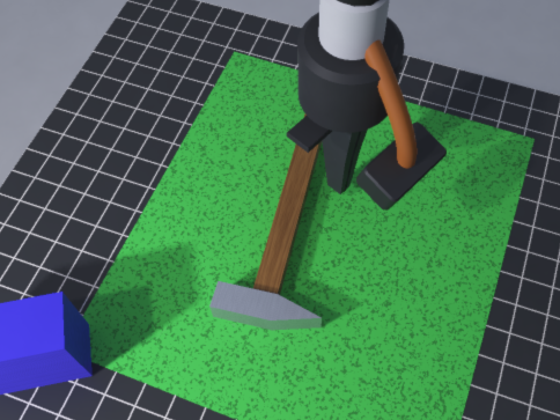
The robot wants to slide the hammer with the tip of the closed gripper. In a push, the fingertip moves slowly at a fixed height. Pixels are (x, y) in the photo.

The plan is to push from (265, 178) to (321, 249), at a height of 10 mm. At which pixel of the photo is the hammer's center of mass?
(263, 289)

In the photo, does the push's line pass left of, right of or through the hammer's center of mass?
Right of it

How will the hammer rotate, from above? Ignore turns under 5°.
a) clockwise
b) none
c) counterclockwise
a
